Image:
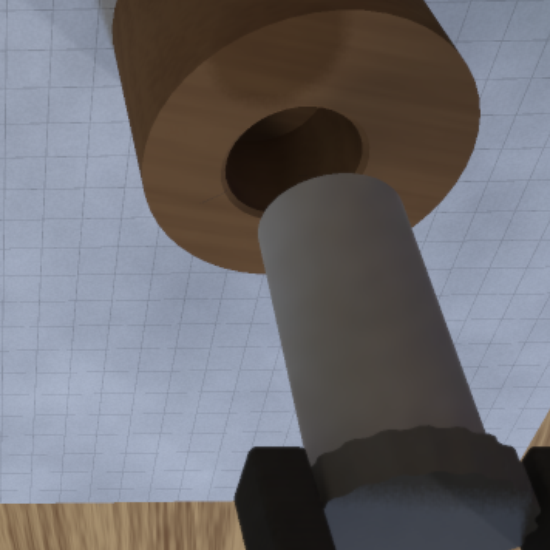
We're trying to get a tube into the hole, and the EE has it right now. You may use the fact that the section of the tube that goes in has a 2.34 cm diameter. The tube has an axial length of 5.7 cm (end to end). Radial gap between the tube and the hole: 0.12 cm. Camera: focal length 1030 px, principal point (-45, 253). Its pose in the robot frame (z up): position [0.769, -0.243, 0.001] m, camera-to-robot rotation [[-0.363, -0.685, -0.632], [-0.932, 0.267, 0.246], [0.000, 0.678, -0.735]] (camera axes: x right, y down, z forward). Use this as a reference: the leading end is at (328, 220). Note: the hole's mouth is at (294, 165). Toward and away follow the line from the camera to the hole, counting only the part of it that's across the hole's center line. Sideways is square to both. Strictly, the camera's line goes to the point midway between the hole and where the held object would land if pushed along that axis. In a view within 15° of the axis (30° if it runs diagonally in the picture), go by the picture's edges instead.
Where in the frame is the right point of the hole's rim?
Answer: (361, 139)

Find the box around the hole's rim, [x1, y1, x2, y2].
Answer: [226, 109, 363, 216]

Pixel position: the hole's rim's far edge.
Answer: (312, 210)

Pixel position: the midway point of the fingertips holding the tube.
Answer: (403, 472)

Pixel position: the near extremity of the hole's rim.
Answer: (274, 116)

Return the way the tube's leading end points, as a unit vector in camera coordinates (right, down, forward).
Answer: [0.05, -0.73, 0.68]

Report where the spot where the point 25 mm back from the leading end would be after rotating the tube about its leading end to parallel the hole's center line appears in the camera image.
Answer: (373, 329)

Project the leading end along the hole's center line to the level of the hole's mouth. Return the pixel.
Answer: (292, 131)

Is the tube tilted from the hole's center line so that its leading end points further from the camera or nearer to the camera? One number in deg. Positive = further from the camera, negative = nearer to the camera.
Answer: -2

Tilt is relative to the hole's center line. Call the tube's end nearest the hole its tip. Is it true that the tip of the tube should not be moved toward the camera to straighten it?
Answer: Yes

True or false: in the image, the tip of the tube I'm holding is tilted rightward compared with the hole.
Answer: True

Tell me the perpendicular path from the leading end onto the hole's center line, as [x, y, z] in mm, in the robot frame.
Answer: [-8.1, 0.9, 0.0]

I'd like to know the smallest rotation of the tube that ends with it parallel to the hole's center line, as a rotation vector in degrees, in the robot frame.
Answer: [4, 3, 0]

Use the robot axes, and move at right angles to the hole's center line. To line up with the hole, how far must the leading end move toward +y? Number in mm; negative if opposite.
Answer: +0.9

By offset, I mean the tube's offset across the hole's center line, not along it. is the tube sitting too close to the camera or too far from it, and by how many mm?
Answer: too close to the camera, 8.0 mm

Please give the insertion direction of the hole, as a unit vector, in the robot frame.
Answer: [0.00, 0.00, -1.00]

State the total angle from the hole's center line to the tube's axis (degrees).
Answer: 5
